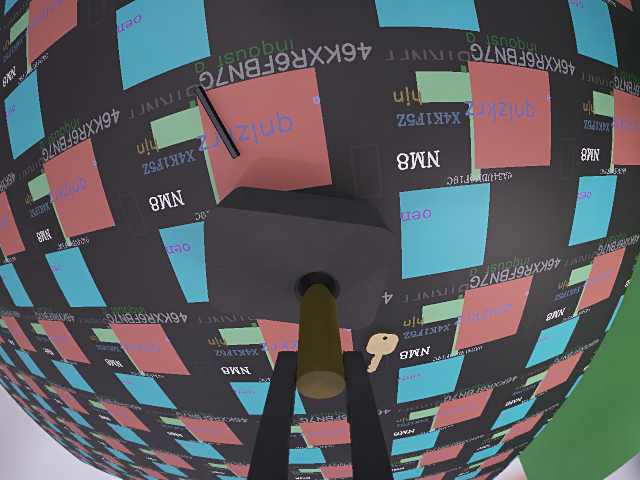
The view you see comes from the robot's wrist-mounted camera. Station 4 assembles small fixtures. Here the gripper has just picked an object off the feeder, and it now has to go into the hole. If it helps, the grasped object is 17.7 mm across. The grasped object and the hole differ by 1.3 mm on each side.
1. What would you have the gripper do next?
It's lined up and straight, so guide it straight in.
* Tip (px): [317, 292]
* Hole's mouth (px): [316, 290]
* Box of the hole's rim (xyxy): [297, 273, 336, 305]
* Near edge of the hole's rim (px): [317, 273]
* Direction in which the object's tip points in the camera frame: [-0.03, -0.41, 0.91]
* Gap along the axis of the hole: 1.3 mm
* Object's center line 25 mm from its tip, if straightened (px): [317, 324]
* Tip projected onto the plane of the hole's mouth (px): [317, 291]
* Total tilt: 1.4 degrees
